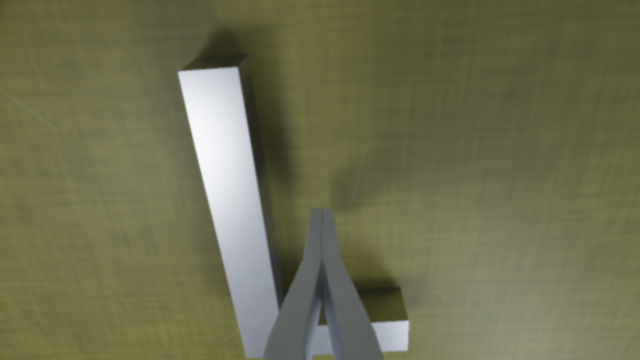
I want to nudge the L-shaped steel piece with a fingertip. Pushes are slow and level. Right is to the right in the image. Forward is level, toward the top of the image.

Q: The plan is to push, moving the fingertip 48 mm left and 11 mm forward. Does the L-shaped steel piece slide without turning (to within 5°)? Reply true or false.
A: false

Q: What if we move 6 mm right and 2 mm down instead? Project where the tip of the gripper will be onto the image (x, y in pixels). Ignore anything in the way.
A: [338, 226]

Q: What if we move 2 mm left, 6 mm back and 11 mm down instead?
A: [316, 225]
